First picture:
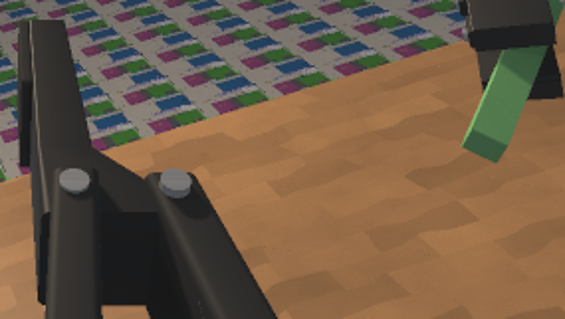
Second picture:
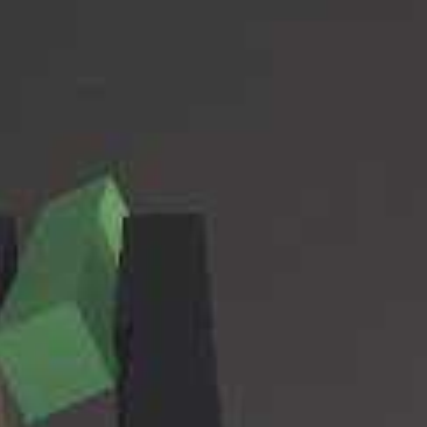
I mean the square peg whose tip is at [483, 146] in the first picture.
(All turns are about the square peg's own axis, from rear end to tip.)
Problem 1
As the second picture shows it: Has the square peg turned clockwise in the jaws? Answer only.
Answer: No
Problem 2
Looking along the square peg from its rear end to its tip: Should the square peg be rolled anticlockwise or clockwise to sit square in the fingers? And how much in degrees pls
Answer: Clockwise, 24.9 degrees
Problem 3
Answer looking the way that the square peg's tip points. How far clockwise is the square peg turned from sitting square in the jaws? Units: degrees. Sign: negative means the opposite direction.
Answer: -24.9
